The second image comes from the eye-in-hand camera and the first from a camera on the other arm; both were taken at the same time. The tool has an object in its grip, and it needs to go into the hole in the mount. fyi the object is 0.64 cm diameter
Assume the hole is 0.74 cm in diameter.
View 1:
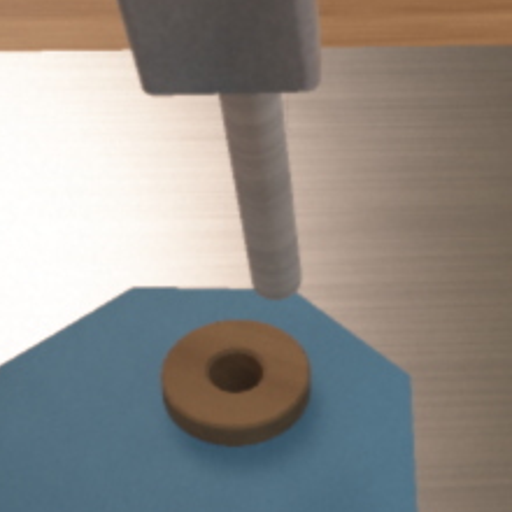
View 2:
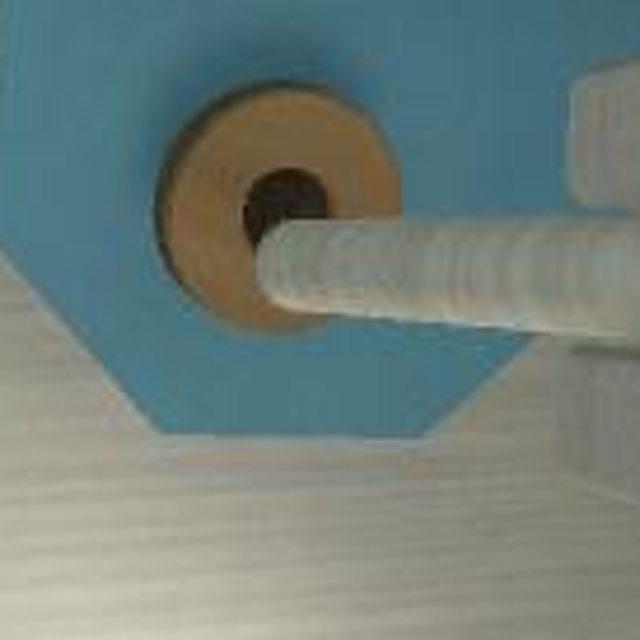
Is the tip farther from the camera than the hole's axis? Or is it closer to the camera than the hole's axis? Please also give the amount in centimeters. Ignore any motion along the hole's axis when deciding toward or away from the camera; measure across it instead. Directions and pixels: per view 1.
0.0 cm
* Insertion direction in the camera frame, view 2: [-0.32, -0.26, 0.91]
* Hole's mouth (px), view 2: [288, 214]
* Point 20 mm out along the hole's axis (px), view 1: [230, 261]
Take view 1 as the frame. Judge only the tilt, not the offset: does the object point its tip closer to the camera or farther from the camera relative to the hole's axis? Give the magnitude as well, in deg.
Farther, 14 degrees
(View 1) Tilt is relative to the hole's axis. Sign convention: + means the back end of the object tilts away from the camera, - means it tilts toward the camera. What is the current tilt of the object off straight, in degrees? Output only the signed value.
-14
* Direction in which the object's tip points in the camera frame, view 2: [-0.40, -0.02, 0.92]
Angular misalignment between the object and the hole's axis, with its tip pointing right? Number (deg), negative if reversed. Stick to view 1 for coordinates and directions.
+4
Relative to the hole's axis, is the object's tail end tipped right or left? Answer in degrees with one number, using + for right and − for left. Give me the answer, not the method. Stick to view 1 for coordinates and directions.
-4
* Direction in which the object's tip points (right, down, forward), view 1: [0.04, 0.53, 0.85]
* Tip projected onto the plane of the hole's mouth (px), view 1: [277, 371]
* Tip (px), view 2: [297, 264]
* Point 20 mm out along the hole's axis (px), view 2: [385, 279]
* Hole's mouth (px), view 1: [235, 370]
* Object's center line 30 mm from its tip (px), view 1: [254, 124]
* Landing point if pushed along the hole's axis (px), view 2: [221, 209]
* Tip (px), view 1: [276, 278]
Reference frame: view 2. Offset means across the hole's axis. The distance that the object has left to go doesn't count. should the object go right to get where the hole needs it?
yes
